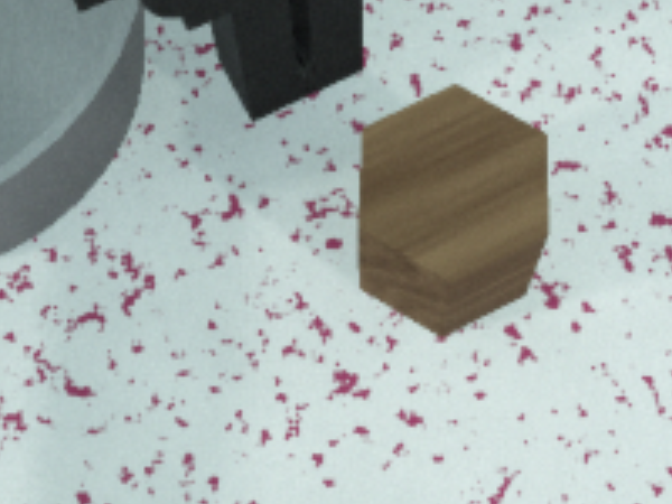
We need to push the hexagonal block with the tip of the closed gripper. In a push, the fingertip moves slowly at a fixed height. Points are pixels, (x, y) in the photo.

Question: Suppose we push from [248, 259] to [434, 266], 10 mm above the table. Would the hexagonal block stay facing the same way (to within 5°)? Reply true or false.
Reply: false
